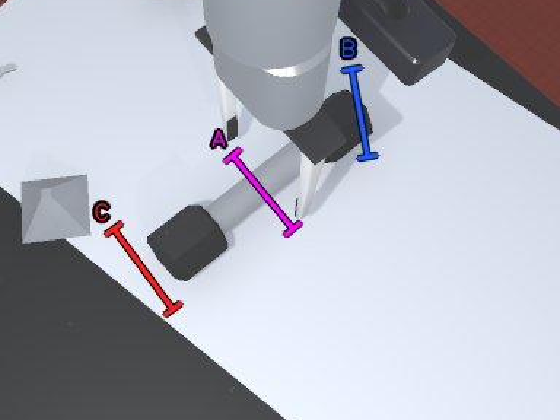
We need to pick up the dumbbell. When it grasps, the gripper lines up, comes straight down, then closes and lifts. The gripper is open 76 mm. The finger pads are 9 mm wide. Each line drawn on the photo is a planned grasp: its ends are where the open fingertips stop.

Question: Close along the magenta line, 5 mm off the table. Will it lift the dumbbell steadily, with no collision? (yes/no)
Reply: yes
